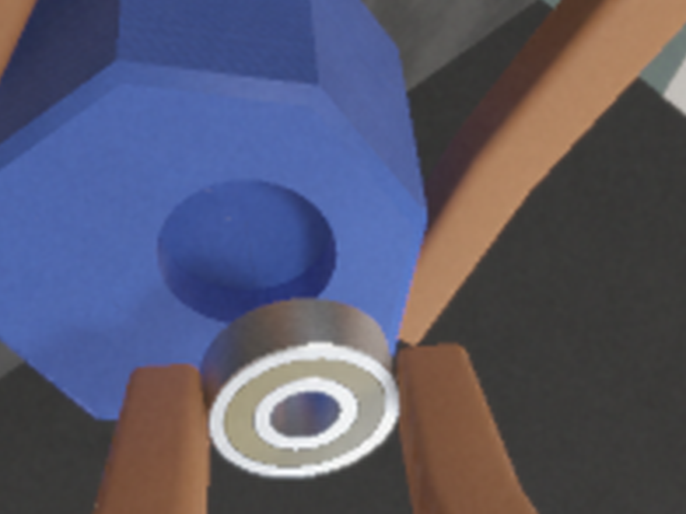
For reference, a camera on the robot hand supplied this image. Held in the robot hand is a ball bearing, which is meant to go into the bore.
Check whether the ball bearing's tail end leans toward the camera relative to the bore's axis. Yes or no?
no
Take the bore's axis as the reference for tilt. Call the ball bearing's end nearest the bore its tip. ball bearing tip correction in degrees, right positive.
6.8
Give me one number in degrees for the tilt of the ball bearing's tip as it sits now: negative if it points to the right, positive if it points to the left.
+6.8°
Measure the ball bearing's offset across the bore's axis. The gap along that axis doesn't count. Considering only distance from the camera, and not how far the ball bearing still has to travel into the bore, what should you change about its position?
Move it closer to the camera
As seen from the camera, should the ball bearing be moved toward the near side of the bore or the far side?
near
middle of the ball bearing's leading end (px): [295, 367]
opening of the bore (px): [247, 255]
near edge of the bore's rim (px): [242, 180]
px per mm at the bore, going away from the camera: 6.2
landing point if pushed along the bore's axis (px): [288, 259]
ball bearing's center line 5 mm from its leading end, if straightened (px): [296, 395]
